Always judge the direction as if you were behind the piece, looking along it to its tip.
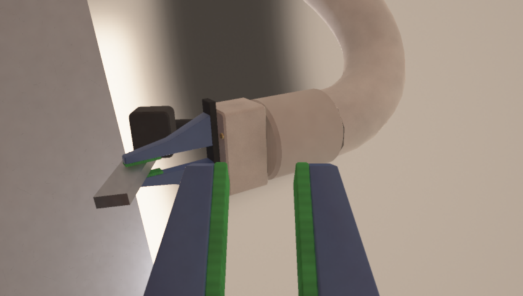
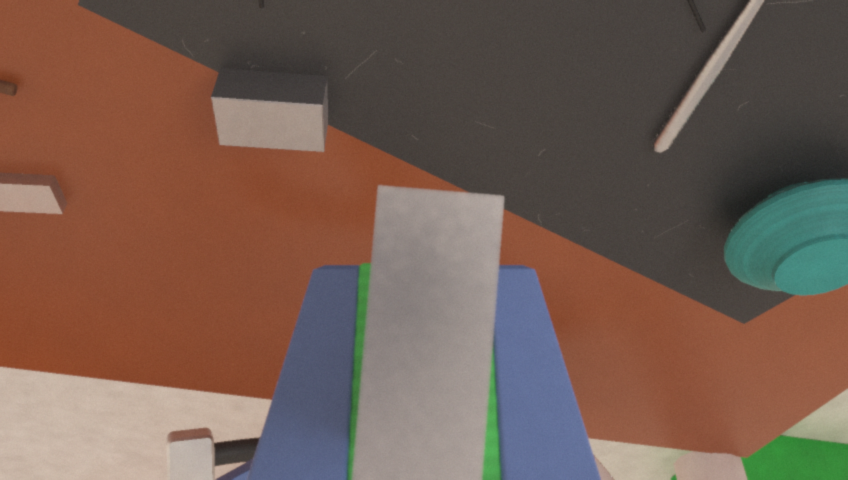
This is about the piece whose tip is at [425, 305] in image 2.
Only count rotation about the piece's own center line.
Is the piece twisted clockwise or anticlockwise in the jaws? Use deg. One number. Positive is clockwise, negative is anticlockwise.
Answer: 4.8
